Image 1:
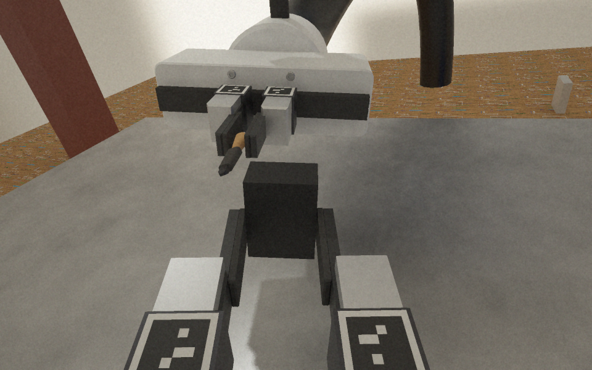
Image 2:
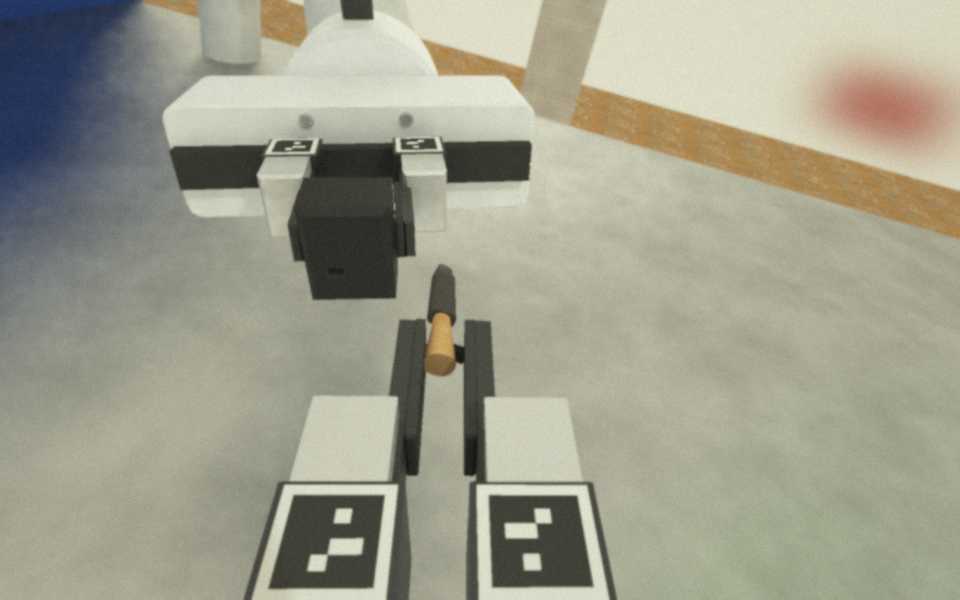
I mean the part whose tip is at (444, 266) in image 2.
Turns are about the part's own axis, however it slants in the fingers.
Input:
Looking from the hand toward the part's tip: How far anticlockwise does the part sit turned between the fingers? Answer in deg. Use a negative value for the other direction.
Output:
-23

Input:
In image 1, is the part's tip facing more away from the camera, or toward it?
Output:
toward

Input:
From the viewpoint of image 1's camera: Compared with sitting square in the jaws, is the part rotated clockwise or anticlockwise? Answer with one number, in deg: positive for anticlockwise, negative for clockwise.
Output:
23

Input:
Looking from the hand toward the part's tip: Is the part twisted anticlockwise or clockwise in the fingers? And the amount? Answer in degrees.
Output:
clockwise, 23°

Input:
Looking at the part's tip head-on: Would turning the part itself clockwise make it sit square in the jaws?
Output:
yes
